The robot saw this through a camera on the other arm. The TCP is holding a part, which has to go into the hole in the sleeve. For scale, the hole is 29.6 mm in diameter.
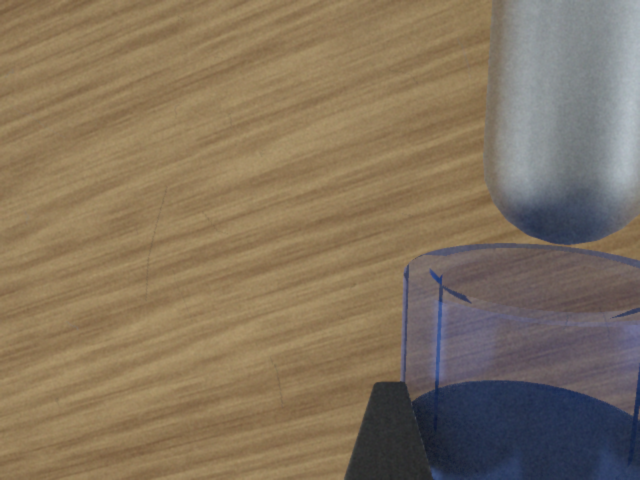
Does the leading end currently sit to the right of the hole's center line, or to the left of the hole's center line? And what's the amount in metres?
right, 0.002 m

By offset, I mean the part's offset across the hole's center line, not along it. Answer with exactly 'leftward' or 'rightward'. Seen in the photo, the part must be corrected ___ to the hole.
leftward

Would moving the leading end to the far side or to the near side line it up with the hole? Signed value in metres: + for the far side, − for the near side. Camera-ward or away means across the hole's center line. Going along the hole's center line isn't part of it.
-0.008

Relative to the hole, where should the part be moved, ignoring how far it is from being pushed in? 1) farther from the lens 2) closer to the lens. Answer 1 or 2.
2
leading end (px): (561,240)
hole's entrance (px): (541,274)
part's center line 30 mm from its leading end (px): (579,39)
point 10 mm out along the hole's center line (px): (547,208)
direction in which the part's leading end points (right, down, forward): [0.00, 0.97, 0.23]
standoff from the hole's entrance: 0.004 m
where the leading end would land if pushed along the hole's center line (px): (559,263)
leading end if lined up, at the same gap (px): (543,251)
